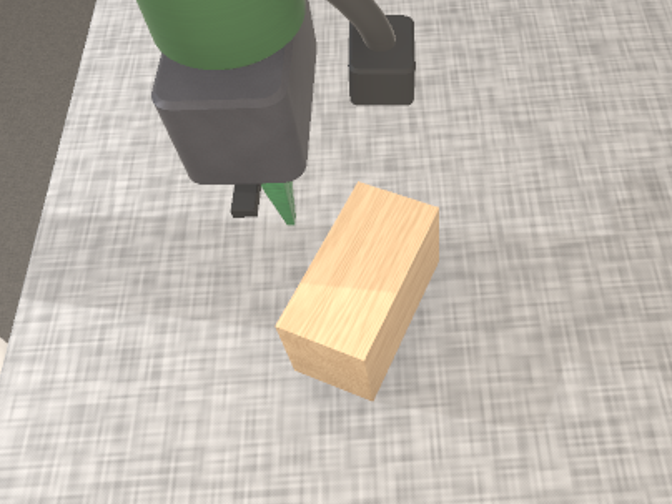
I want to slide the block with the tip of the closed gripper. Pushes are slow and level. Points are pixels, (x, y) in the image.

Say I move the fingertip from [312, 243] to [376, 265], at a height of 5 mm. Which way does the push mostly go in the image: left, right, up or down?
right

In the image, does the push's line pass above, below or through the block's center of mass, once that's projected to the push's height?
Above it

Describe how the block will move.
It slides, and turns clockwise by about 25° (seen from above).
